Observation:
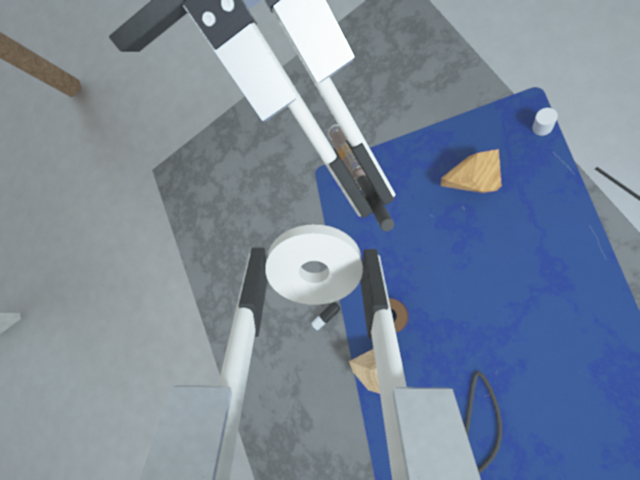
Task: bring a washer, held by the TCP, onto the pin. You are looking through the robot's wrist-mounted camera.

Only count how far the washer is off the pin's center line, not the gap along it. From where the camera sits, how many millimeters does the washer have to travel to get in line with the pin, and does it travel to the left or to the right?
35 mm, to the right

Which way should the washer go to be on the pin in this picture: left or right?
right

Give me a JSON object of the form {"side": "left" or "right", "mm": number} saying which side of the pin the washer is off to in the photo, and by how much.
{"side": "left", "mm": 35}

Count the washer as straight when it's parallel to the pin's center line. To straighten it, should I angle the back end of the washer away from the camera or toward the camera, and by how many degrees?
Toward the camera, 2.7 degrees

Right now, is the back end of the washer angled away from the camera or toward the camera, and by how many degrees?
Away from the camera, 2.7 degrees

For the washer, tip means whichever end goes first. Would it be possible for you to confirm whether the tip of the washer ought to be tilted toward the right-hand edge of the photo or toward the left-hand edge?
It ought to be tilted toward the left-hand edge.
